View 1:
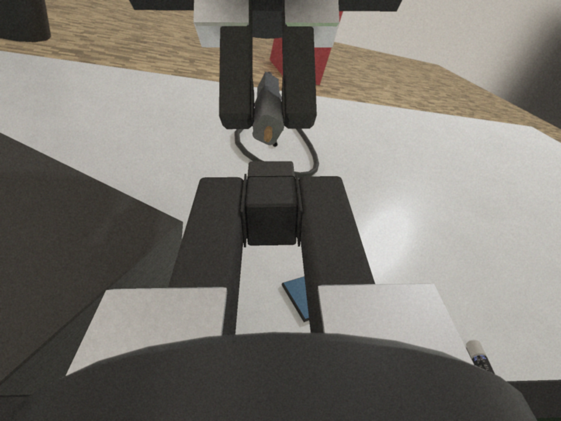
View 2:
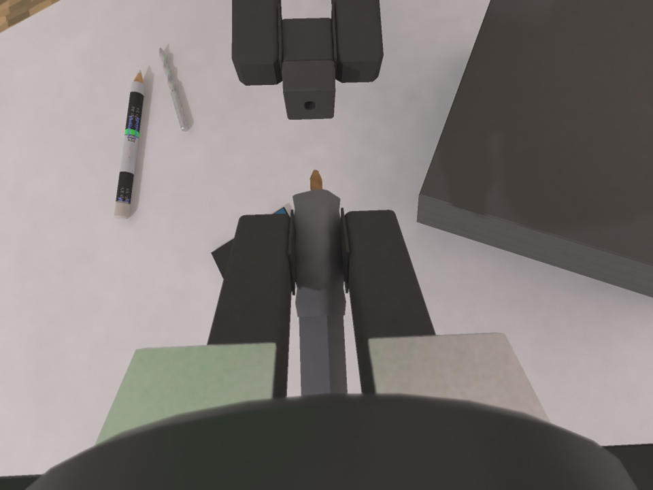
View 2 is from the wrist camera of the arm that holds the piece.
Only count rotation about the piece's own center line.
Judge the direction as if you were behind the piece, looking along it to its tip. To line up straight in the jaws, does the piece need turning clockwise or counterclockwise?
clockwise
